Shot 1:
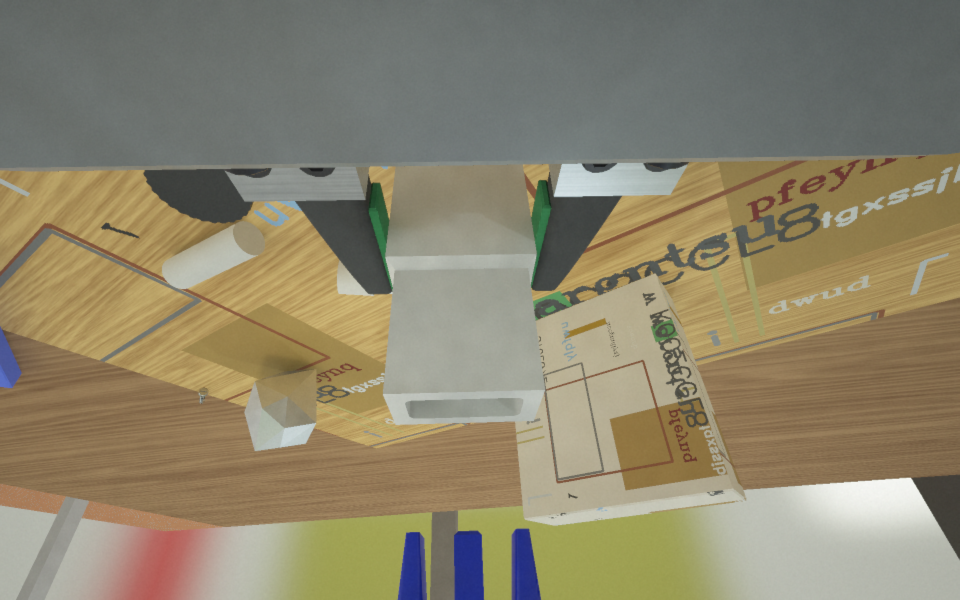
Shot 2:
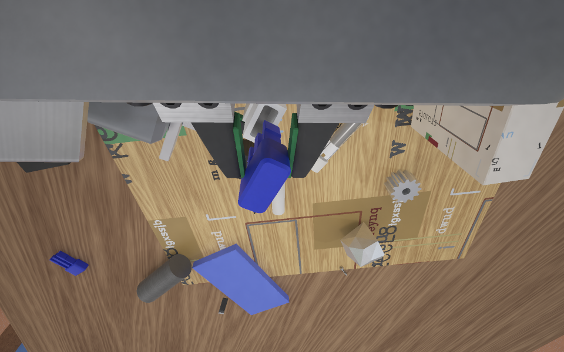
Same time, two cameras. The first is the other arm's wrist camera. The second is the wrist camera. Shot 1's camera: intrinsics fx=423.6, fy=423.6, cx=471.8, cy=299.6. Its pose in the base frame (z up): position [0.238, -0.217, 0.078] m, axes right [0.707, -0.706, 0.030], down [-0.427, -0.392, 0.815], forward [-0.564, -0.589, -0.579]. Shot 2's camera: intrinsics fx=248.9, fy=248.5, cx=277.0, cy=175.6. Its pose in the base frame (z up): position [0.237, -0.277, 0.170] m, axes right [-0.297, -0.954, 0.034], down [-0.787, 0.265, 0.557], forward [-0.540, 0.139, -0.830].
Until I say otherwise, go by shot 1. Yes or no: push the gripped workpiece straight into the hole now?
Yes. It's lined up and straight, so push it straight in.
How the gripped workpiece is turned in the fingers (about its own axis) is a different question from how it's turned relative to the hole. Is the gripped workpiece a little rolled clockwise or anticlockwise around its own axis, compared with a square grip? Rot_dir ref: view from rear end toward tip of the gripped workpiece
clockwise
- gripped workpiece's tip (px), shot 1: (467, 533)
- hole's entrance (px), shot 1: (464, 408)
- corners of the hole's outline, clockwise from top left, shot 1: (403, 400), (524, 397), (519, 415), (409, 418)
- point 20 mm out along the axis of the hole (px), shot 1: (468, 559)
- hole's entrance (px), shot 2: (263, 123)
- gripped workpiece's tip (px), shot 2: (263, 138)
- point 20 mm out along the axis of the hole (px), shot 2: (263, 141)
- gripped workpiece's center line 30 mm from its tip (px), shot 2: (263, 177)
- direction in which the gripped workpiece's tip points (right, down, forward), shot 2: [-0.04, -0.56, 0.83]
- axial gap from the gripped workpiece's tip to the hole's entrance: 17 mm
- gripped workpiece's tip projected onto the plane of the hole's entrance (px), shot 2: (264, 123)
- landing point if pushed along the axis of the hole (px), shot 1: (465, 408)
